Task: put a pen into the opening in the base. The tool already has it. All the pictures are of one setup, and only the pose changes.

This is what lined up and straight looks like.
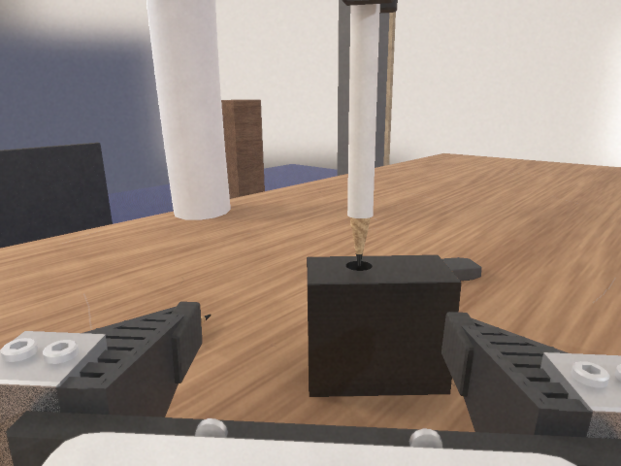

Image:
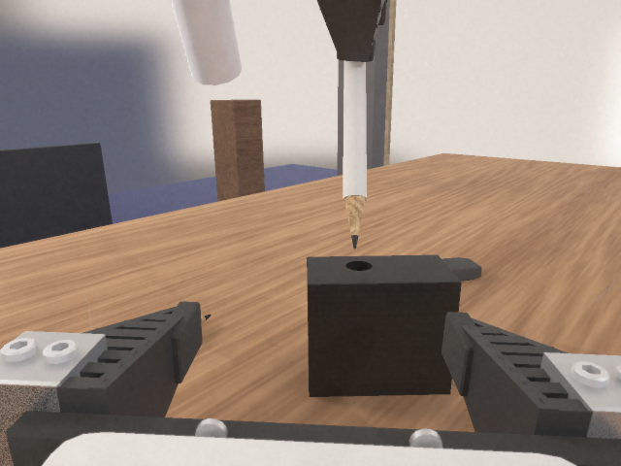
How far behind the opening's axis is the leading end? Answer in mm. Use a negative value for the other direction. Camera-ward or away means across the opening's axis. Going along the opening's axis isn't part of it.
0.6
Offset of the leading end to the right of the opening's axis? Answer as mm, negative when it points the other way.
-1.6
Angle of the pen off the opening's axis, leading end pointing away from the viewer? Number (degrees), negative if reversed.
-32
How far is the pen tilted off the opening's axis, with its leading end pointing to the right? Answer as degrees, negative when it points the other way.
1

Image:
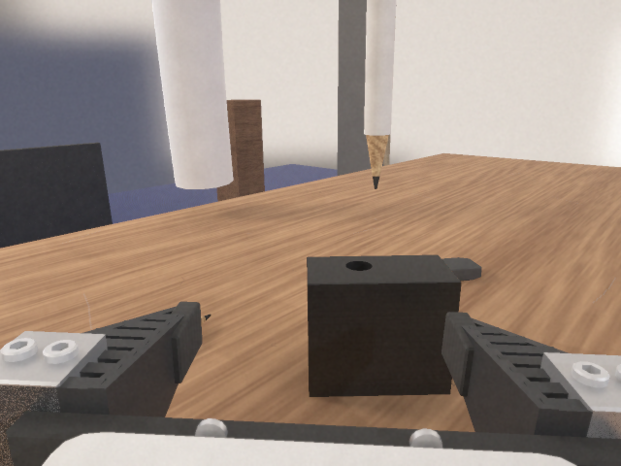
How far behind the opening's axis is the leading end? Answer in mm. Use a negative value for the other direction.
2.2
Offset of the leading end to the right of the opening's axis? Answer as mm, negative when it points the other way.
4.9
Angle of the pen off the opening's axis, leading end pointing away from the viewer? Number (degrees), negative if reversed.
2
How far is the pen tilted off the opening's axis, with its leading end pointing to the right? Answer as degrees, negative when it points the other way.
0

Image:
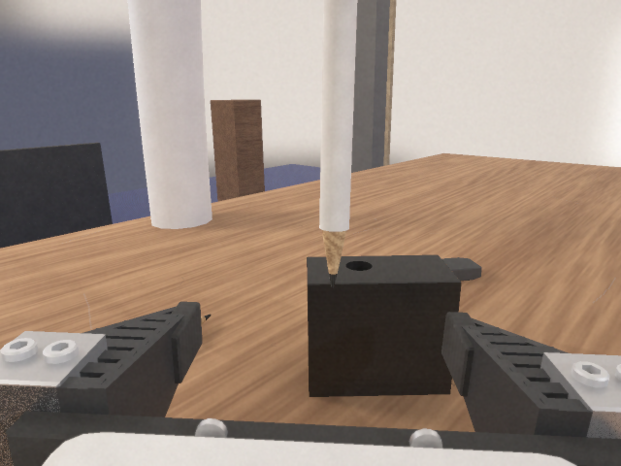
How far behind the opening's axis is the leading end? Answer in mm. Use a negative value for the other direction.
-24.0
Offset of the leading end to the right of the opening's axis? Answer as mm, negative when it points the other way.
-8.3
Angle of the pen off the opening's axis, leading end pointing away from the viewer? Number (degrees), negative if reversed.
-3
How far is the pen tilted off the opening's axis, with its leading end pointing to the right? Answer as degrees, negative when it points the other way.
-1

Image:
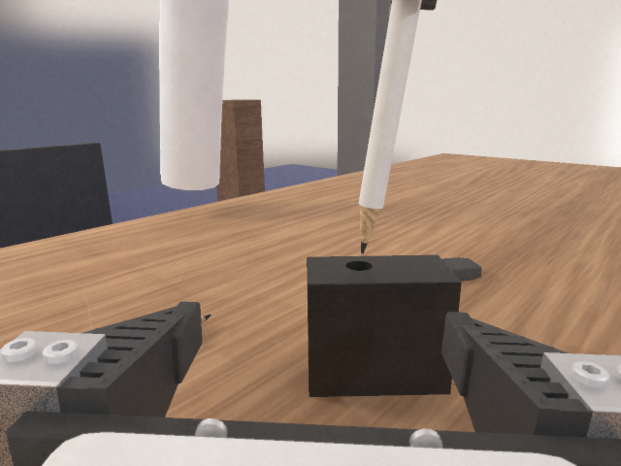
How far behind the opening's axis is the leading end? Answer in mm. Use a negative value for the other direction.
4.7
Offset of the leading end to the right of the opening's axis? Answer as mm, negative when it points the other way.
1.1
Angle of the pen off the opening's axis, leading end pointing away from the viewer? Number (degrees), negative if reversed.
1
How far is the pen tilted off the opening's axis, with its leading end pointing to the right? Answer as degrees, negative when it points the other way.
-8

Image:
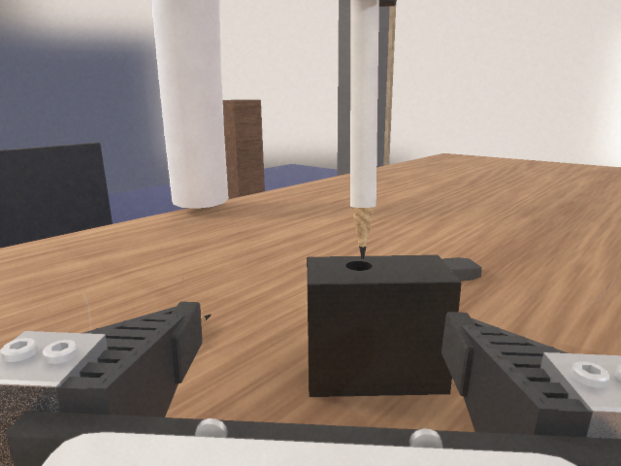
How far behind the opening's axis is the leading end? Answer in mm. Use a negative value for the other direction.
-3.3
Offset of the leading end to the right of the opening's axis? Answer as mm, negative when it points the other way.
1.2
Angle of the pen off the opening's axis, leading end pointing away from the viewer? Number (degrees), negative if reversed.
-6
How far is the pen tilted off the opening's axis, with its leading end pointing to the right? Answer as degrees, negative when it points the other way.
1

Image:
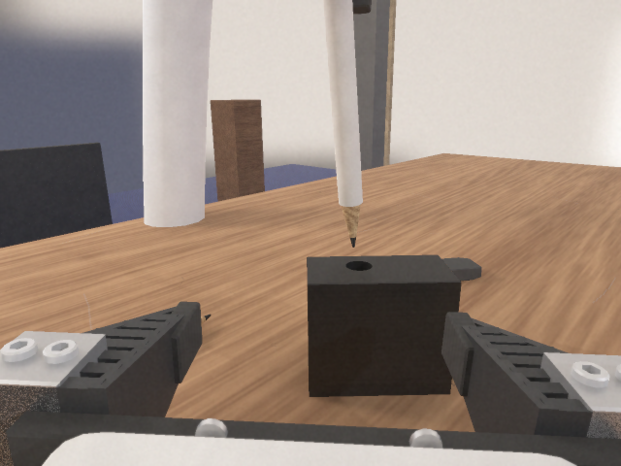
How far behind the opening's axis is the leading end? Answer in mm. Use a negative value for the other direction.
11.6
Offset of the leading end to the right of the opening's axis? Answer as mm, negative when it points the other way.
-2.1
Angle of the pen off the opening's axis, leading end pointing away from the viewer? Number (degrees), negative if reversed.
9
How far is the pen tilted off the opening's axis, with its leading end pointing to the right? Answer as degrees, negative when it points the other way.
4

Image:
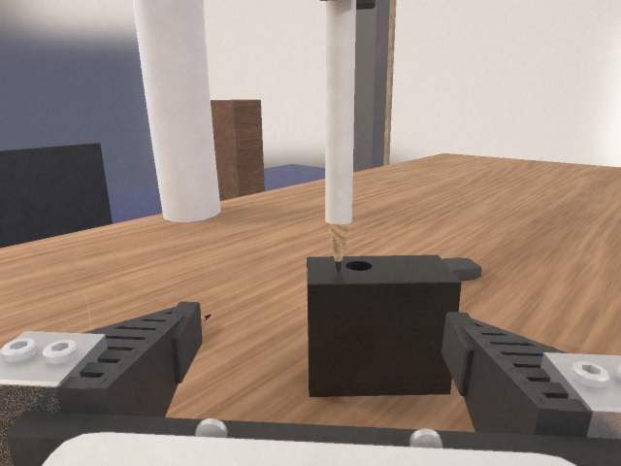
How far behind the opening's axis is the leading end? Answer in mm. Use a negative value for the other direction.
-7.3
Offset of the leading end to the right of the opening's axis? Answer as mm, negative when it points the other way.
-7.0
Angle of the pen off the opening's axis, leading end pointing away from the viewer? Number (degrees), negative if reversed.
0
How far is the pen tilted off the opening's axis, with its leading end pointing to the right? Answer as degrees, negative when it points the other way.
0
